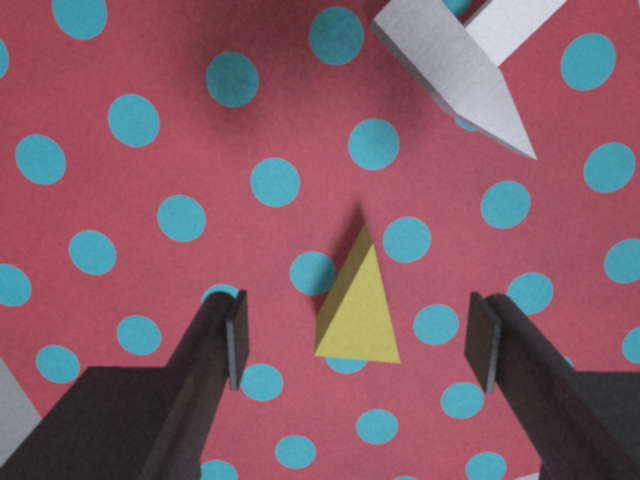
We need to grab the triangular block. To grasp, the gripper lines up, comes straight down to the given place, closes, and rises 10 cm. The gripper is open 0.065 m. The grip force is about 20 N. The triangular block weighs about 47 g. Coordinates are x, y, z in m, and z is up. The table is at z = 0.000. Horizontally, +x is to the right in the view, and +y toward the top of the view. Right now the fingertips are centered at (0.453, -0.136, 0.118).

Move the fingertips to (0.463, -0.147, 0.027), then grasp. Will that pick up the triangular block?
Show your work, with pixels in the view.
Open fingertips: (299, 254) and (431, 256)
Their height above the table: 0.027 m
Way in: clear.
The fingers overlap it by 0.012 m from their tips.
Width at the pads: 0.014 m
Once gripped, the pads press on it about 20° from head-on.
Weight: about 47 g
Center of mass: (359, 305), 0.030 m horizontally from the middle of where it's gripped
The pads can hold that.
Answer: Yes.

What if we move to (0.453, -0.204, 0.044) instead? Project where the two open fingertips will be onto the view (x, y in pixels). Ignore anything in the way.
(278, 374) and (409, 375)

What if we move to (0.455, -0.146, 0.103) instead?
(262, 324) and (456, 326)

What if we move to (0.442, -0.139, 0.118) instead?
(213, 327) and (429, 329)

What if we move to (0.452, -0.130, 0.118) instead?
(245, 302) and (465, 304)

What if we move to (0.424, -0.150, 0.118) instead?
(156, 358) and (366, 360)

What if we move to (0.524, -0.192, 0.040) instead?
(422, 350) and (554, 351)

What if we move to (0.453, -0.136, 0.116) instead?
(250, 317) and (463, 319)

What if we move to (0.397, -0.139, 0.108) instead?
(81, 313) and (281, 314)
